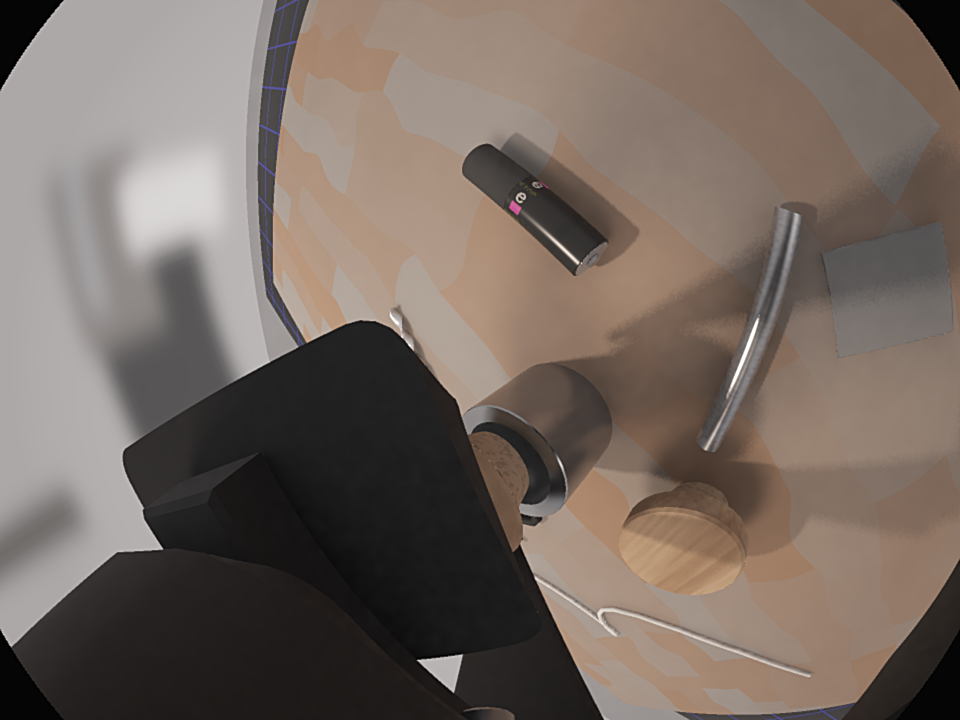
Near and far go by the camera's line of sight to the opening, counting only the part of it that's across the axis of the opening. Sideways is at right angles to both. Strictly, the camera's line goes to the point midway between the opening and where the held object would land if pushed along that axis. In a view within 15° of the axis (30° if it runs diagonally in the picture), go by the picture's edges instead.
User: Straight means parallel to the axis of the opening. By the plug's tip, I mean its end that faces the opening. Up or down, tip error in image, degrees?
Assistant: Down 3°
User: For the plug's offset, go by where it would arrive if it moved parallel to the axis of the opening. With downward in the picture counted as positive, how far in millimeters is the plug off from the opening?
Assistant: -2 mm
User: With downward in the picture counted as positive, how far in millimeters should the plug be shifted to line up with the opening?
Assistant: +2 mm
